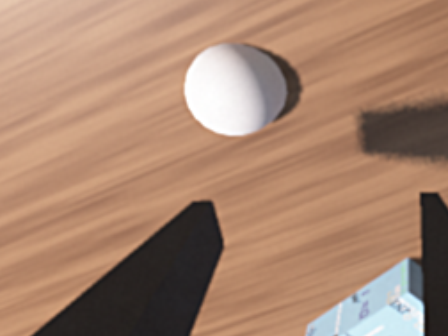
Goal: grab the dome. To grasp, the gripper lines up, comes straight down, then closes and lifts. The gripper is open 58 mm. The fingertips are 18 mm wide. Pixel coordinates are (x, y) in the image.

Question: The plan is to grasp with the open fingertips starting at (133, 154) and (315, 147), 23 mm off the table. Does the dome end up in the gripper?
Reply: No
